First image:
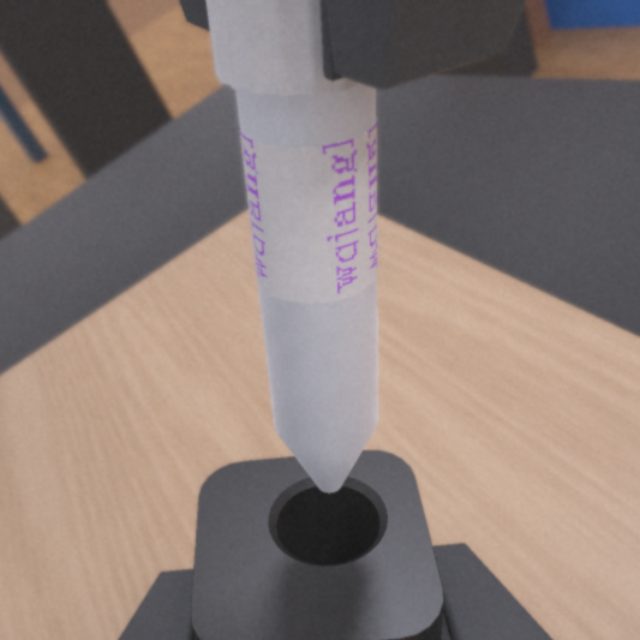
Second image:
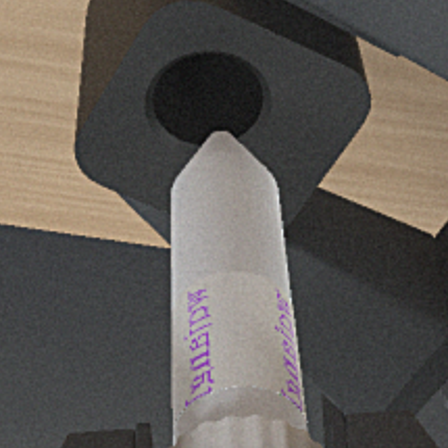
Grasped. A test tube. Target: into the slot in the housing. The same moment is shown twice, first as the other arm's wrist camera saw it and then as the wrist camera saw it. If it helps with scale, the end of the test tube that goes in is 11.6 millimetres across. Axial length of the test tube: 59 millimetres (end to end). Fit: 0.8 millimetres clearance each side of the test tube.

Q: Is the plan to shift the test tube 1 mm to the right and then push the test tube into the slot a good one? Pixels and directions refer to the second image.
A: Not yet. That move goes the wrong way. Shift the test tube 1 mm to the left. Then guide it straight in.
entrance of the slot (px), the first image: (327, 517)
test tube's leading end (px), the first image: (329, 483)
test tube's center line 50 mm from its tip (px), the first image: (303, 43)
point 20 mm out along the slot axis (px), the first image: (319, 394)
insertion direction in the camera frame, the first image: [0.06, 0.80, 0.60]
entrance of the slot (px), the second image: (208, 105)
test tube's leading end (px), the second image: (220, 141)
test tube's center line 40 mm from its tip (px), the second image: (238, 402)
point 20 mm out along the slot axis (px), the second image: (214, 211)
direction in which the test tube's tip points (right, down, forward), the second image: [-0.04, -0.56, 0.83]
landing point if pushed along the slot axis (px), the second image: (218, 105)
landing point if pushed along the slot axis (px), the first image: (332, 524)
